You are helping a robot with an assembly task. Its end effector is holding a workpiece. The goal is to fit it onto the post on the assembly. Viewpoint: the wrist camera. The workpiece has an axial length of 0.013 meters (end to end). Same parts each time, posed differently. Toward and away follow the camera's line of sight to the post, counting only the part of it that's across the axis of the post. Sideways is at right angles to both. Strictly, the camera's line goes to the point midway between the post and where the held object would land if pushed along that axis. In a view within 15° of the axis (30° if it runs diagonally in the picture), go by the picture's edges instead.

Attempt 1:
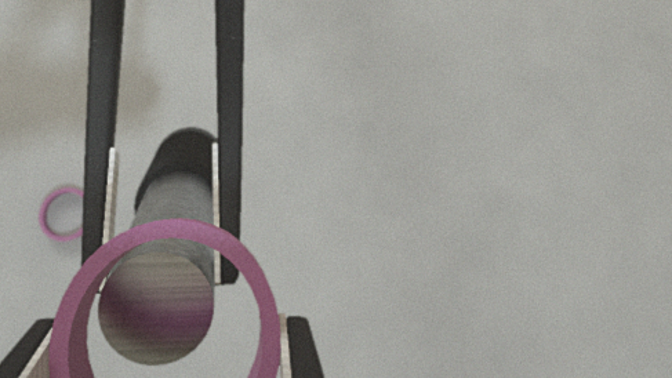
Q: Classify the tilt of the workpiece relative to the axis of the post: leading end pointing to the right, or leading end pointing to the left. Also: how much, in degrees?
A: Right, 5.2 degrees
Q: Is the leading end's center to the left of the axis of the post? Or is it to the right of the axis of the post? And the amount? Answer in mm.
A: Right, 4.5 mm
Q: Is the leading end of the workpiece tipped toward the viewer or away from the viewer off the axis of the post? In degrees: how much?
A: Away, 19.3 degrees

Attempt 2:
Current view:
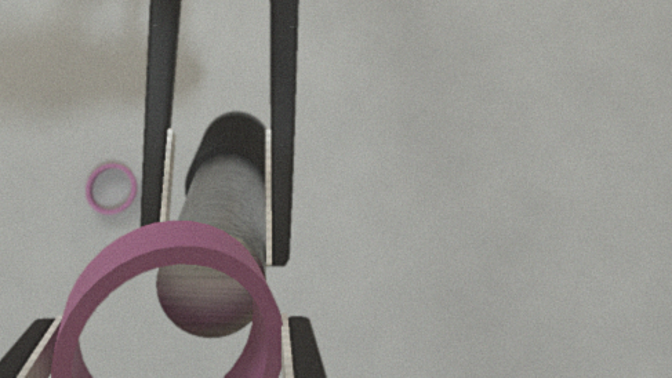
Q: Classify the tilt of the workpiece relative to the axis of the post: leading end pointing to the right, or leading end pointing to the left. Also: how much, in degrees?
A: Left, 13.0 degrees
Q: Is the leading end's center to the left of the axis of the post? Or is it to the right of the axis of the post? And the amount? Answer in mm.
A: Left, 7.1 mm
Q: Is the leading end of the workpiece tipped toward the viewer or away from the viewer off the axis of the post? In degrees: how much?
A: Away, 4.7 degrees

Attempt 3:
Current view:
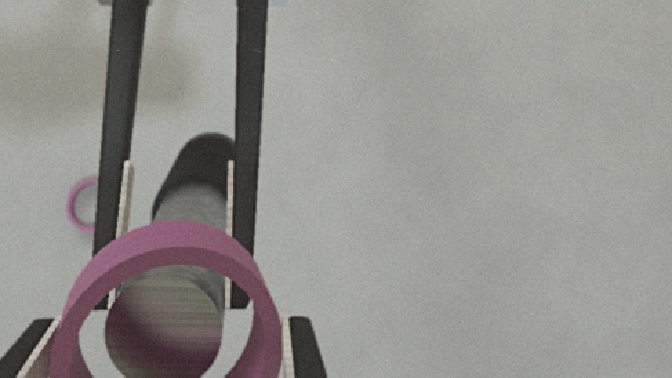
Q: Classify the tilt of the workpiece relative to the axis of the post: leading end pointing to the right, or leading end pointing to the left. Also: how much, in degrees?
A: Left, 11.0 degrees
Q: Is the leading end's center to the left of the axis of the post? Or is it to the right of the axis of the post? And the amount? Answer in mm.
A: Right, 0.4 mm
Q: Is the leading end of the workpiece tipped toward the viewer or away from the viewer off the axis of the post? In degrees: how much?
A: Away, 3.9 degrees

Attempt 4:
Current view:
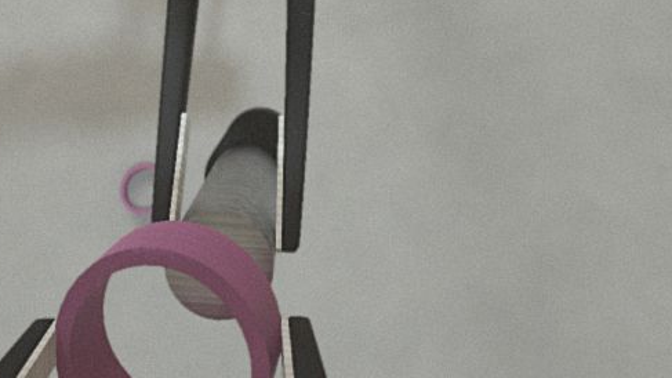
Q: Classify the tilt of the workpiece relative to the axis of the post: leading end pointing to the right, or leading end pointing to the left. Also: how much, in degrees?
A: Right, 6.9 degrees
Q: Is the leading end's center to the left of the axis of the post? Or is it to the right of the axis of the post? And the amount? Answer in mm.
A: Left, 3.3 mm
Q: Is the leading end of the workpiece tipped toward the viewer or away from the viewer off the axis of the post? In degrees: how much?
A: Toward, 2.9 degrees

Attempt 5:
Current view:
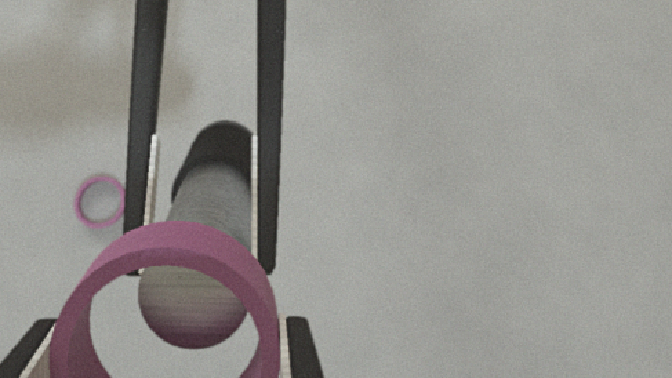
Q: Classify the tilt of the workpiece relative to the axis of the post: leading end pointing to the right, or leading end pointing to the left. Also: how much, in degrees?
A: Right, 0.2 degrees
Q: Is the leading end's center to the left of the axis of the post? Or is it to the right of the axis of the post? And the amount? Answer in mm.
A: Left, 2.6 mm
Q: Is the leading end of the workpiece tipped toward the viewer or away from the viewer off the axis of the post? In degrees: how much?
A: 0.0 degrees

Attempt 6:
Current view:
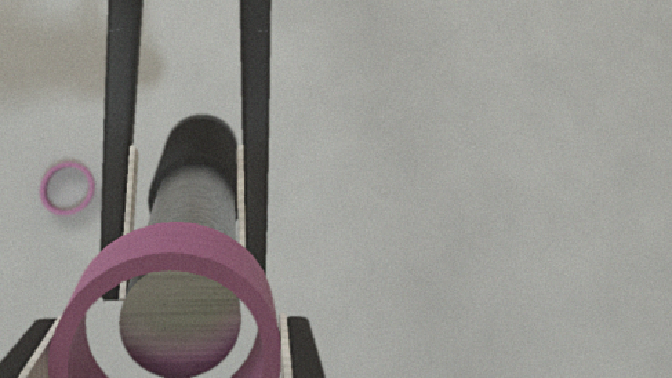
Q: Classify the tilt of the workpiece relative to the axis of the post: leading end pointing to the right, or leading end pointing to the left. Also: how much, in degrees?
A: Left, 0.1 degrees
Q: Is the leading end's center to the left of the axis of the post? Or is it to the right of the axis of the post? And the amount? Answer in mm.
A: Left, 1.6 mm
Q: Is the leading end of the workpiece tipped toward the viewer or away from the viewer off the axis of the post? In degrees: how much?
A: Away, 0.1 degrees

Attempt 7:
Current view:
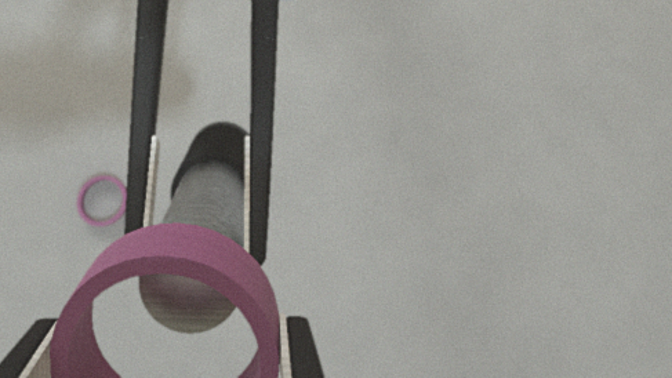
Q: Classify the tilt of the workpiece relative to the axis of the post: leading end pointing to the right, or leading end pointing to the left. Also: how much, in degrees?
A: Right, 1.1 degrees
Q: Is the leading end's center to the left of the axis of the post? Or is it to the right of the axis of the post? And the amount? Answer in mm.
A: Left, 0.9 mm
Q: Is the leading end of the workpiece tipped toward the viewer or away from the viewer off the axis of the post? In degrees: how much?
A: Toward, 4.9 degrees

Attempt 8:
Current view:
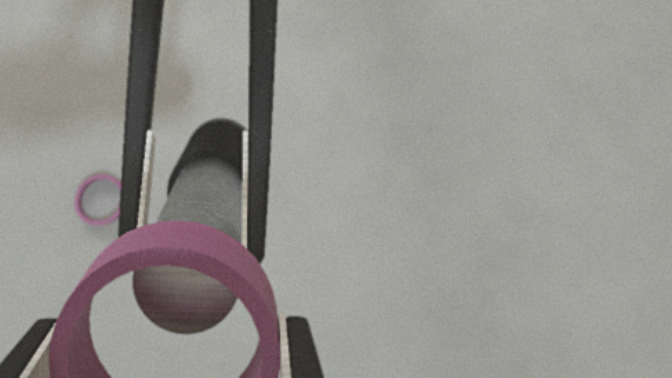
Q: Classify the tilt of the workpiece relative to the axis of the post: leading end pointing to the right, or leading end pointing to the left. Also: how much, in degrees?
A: 0.0 degrees
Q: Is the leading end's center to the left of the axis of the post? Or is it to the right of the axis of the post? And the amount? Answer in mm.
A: 0.0 mm
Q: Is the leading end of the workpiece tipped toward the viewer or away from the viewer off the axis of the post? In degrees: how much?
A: 0.0 degrees
